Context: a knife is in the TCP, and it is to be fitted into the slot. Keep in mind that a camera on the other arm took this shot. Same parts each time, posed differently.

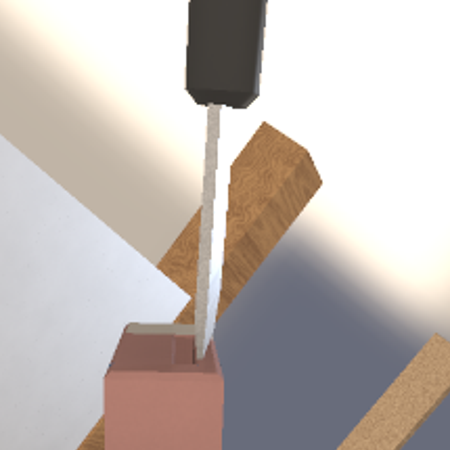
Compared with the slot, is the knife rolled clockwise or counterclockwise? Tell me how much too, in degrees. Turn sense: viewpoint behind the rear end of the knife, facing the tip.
8° clockwise
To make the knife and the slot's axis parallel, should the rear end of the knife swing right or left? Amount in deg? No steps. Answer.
2° left
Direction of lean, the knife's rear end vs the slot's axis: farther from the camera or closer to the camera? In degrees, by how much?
5° closer
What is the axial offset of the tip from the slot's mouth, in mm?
1.0

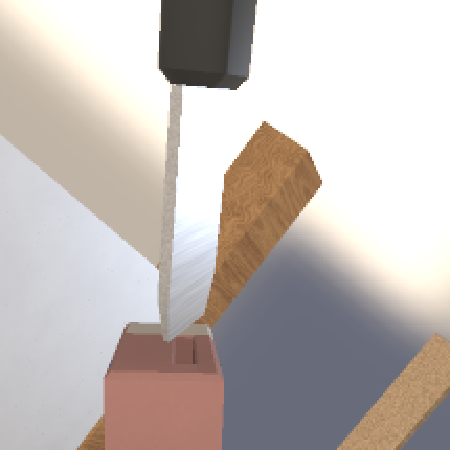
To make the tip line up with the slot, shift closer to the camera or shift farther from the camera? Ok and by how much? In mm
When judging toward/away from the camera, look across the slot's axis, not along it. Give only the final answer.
0.7 mm closer
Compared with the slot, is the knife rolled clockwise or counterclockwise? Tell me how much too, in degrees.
19° clockwise
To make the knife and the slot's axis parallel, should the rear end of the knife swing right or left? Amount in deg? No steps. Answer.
3° left
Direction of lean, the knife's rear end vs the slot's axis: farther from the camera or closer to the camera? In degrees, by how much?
7° closer
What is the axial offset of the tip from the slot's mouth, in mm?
3.9

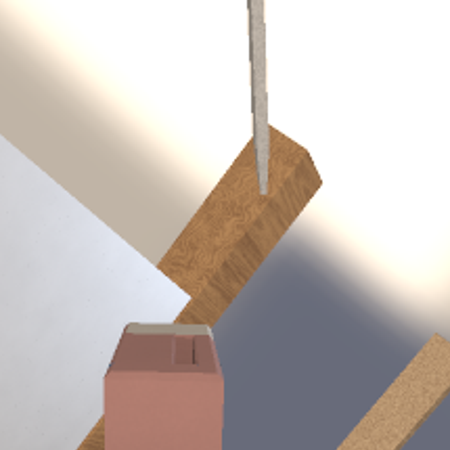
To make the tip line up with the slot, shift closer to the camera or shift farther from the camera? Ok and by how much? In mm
11.1 mm closer
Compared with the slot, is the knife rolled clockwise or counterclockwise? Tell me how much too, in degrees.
4° clockwise
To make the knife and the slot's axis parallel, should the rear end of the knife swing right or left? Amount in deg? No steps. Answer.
6° right
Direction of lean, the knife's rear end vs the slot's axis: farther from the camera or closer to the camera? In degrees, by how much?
9° closer
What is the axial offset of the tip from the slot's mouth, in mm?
29.0

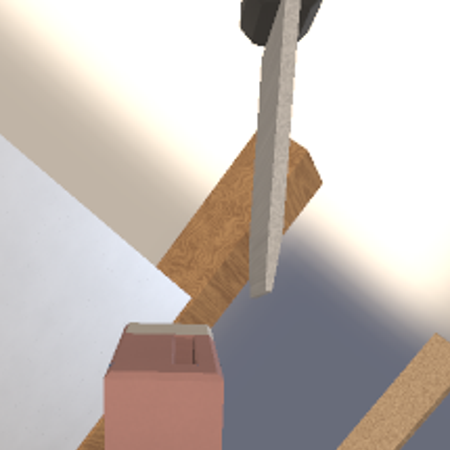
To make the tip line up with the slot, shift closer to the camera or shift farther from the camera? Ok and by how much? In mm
15.4 mm farther
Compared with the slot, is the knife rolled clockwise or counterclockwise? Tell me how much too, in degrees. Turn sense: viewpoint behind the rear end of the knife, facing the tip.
0°
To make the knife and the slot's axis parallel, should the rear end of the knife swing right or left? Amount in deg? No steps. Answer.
1° left
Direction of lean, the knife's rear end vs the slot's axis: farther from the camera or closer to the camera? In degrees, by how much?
10° farther
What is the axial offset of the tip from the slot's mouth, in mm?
11.9

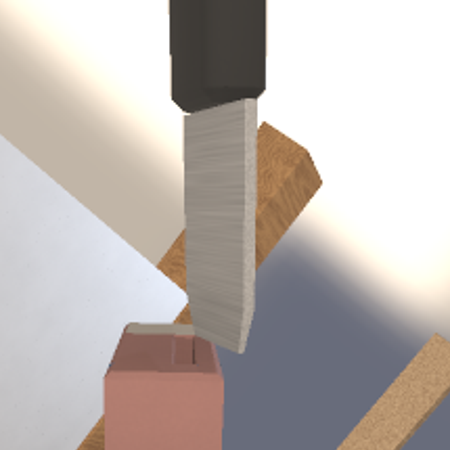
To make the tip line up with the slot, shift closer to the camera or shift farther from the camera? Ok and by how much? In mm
0.5 mm closer
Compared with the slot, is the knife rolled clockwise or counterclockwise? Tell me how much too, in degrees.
20° counterclockwise
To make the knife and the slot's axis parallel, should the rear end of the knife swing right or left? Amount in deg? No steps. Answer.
2° right
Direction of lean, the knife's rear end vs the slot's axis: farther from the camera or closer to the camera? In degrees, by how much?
0°
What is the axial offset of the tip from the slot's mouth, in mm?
1.0

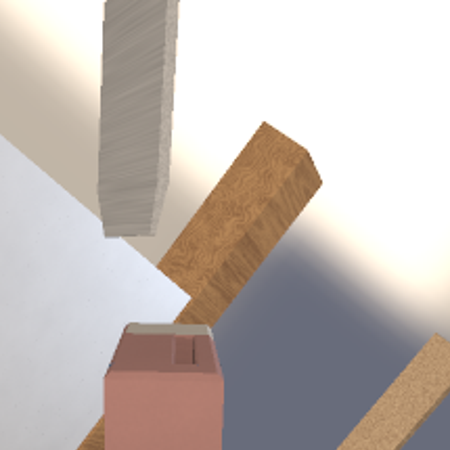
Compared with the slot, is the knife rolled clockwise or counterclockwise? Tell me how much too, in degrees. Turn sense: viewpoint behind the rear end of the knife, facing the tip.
26° counterclockwise
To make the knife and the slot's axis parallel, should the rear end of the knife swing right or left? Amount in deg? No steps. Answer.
3° left
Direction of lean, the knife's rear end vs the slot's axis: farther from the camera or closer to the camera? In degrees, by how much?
6° farther
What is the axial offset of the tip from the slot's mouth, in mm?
19.8
